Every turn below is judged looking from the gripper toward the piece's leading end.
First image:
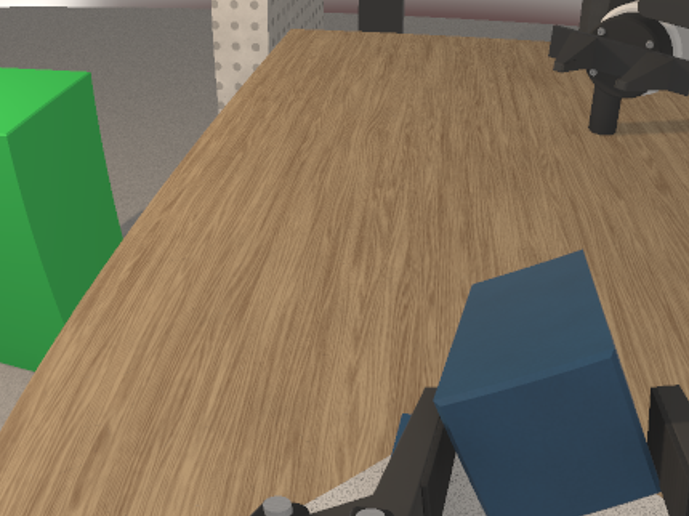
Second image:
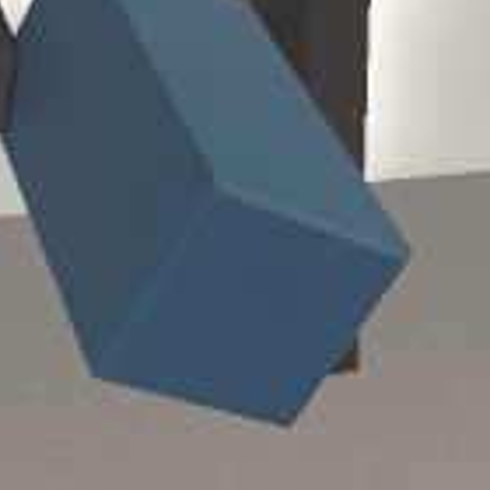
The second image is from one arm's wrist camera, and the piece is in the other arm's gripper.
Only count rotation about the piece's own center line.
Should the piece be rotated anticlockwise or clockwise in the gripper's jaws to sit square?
Clockwise
